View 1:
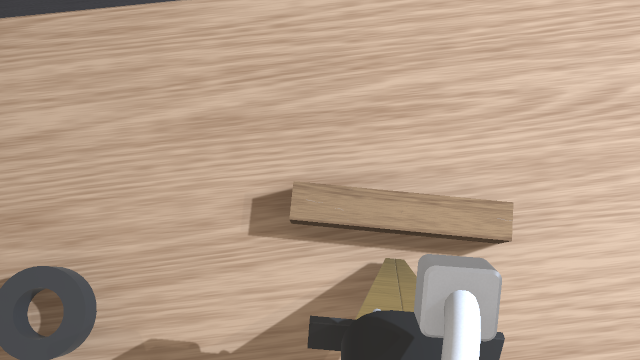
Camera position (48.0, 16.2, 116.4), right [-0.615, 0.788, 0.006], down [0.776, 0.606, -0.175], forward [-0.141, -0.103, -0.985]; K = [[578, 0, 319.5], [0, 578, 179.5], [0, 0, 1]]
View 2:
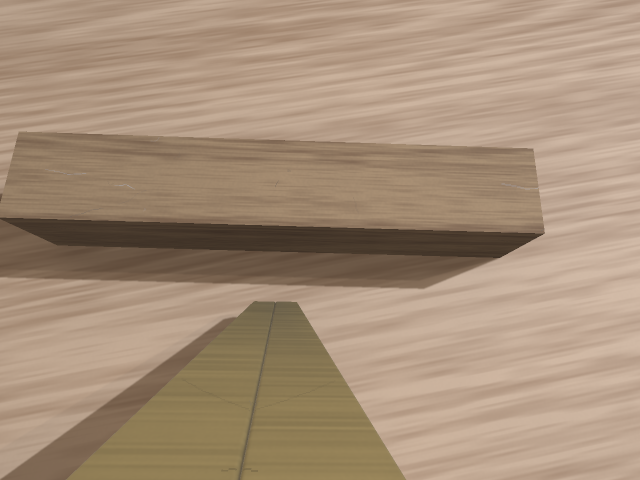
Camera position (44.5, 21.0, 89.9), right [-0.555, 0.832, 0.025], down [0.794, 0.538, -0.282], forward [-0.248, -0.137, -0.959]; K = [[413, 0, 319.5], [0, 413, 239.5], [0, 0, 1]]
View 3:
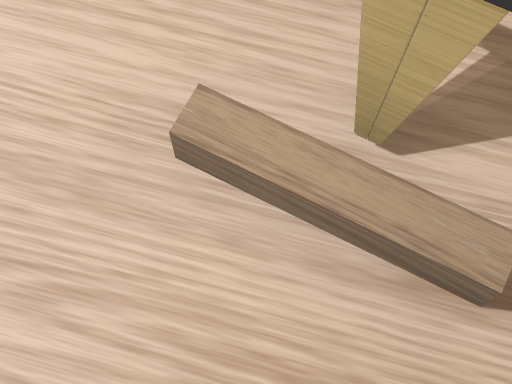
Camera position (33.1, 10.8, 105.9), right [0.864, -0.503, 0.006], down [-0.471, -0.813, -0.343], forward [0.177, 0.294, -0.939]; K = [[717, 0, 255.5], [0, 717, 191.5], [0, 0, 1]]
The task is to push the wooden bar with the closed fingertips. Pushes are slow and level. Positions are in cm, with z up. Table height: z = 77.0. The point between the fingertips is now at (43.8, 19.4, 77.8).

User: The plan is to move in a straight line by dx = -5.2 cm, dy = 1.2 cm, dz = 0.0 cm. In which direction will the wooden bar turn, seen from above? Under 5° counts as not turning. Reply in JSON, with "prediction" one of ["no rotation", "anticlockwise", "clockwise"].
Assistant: {"prediction": "anticlockwise"}
